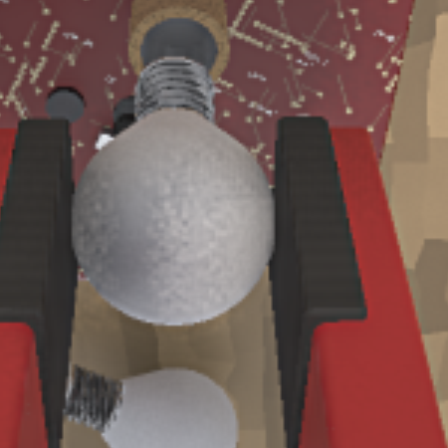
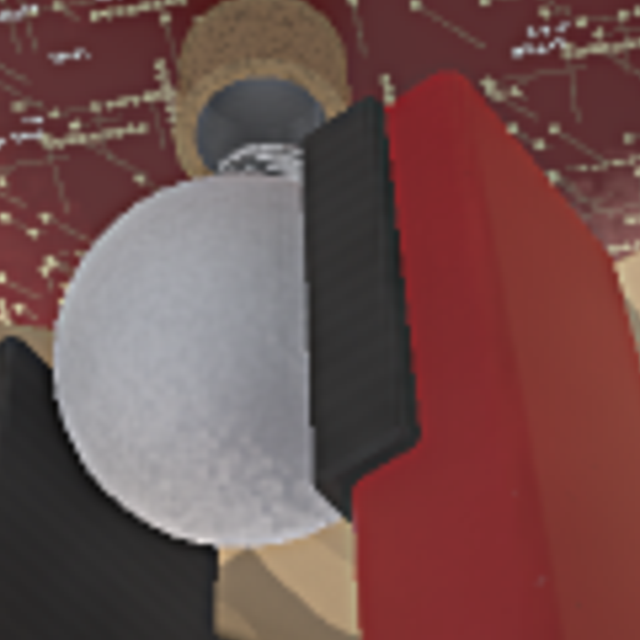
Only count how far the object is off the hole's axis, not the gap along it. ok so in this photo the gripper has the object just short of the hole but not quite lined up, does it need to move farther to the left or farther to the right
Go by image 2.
farther to the left
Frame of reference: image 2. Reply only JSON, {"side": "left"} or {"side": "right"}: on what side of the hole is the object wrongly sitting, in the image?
{"side": "right"}
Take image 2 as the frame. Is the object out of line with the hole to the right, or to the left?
right
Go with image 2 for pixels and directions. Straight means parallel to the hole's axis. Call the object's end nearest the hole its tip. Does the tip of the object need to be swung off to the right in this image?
No.
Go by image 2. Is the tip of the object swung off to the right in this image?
Yes.
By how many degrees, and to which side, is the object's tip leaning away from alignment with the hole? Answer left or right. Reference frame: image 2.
5.3 degrees, right
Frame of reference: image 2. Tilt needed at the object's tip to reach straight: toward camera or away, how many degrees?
Toward, 7.8°
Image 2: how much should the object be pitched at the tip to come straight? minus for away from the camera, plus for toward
+7.8°
